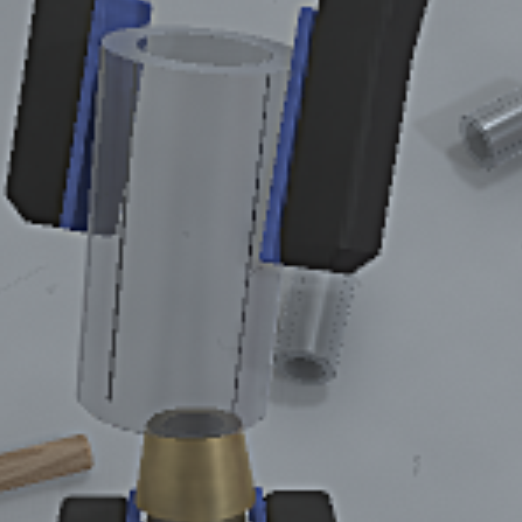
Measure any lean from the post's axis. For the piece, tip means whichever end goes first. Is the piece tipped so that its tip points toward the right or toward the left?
Its tip points toward the left.
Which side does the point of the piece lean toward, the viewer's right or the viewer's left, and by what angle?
The viewer's left, 6°
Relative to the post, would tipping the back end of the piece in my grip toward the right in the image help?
No
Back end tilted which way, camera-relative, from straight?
Toward the camera.
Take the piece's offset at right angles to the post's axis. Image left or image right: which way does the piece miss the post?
Image left
